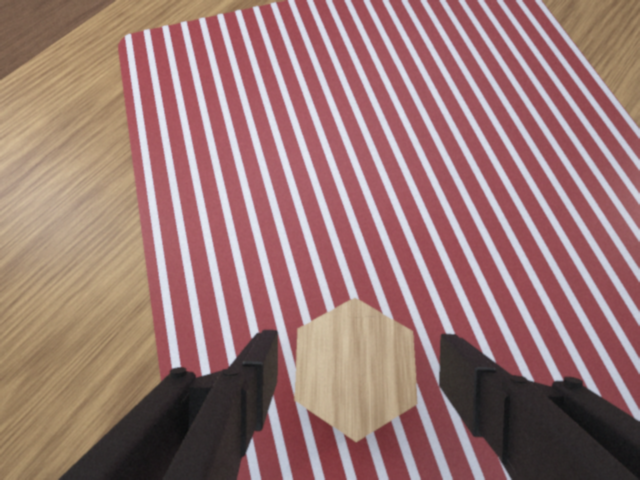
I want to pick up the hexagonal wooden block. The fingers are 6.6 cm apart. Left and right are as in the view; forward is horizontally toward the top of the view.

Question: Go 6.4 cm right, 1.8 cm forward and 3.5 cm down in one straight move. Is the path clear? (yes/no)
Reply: no
